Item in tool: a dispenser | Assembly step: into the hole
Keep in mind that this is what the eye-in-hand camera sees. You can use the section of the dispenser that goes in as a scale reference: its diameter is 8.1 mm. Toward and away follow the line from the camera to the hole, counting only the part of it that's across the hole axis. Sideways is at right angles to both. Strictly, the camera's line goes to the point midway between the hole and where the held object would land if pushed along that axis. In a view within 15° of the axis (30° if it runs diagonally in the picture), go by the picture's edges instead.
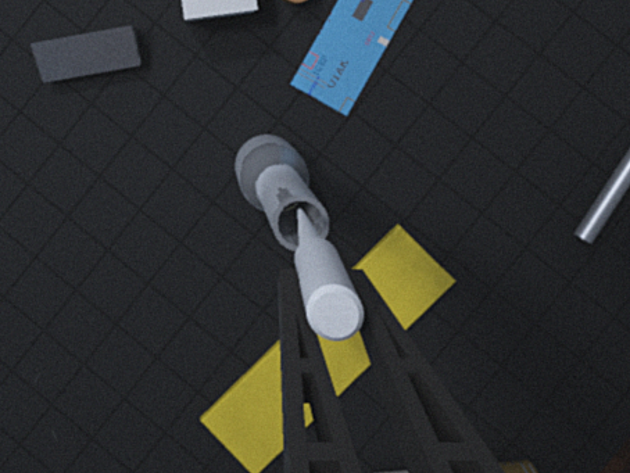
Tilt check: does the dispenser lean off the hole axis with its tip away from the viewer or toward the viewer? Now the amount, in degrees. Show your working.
Tip at (300, 211)
50 mm back along its center line: (315, 255)
If it were straight, that would be at (333, 264)
The difference has a component of 16.2 px toward the viewer
At about 4.11 px/mm, that's 16.2 / 4.11 = 3.9 mm
Its rear end leans asin(3.9 / 50) = 4° that way, so its tip points away from the viewer
Final answer: Away, 4°
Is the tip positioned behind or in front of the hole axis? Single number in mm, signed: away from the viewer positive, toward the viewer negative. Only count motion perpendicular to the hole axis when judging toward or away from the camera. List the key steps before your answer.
Tip at (300, 211), hole at (300, 223)
Gap along the axis ≈ 4.8 mm
Pushed straight in, it lands at (297, 207)
Its miss has a component of 15.3 px toward the viewer
Scale that way ≈ 3.05 px/mm
Offset = 15.3 / 3.05 = 5.0 mm
Final answer: -5.0
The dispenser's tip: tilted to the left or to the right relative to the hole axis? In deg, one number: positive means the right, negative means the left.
3
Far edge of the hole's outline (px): (312, 243)
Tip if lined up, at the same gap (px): (303, 227)
